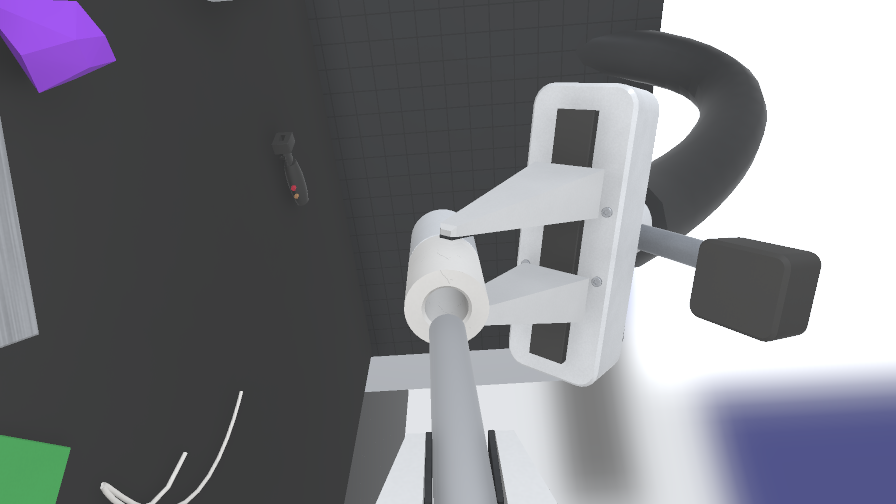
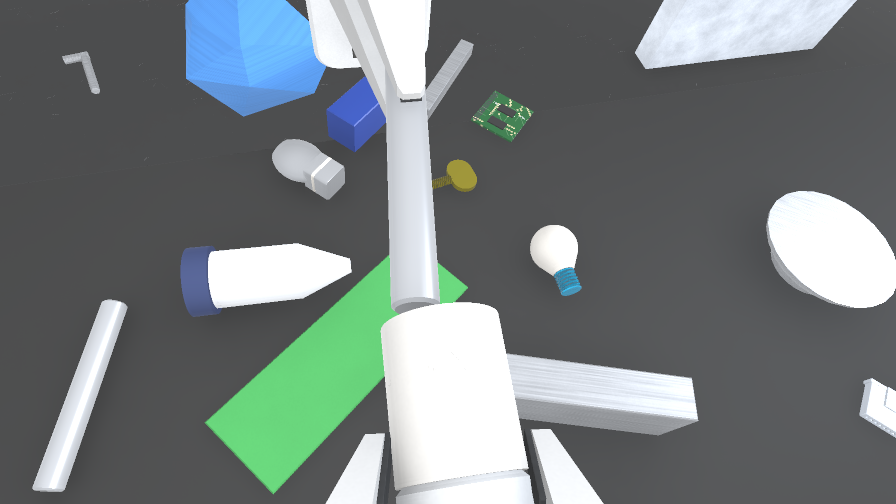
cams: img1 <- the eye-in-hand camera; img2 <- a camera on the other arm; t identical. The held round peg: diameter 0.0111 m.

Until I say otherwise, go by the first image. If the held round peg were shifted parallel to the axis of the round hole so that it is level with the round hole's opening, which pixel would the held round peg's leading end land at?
x=446, y=323
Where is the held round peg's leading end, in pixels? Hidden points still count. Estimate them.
x=447, y=329
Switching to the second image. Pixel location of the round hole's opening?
x=440, y=324
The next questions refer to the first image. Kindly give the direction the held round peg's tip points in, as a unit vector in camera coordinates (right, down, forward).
[-0.05, -0.29, 0.96]
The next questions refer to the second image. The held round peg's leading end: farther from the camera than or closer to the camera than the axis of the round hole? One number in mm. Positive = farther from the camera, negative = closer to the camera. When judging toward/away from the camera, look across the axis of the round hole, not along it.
-0.4
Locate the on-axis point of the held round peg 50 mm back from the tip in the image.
x=407, y=130
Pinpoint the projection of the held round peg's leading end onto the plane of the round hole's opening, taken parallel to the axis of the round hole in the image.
x=418, y=327
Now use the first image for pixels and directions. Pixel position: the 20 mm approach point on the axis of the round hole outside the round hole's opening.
x=449, y=342
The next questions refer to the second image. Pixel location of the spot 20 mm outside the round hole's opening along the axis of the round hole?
x=428, y=244
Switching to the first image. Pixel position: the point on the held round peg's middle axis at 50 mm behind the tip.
x=457, y=432
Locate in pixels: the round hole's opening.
x=446, y=308
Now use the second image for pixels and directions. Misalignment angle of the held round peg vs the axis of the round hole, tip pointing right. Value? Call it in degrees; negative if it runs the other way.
-4
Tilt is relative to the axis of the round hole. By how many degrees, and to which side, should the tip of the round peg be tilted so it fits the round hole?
4° to the right
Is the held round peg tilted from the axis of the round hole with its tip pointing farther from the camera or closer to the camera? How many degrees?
Farther, 1°
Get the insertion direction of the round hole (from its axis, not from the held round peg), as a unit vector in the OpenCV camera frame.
[0.14, 0.89, -0.43]
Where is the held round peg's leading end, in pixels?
x=415, y=309
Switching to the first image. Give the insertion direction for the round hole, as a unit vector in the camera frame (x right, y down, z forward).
[-0.03, -0.36, 0.93]
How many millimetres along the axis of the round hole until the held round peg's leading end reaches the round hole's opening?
4.2 mm
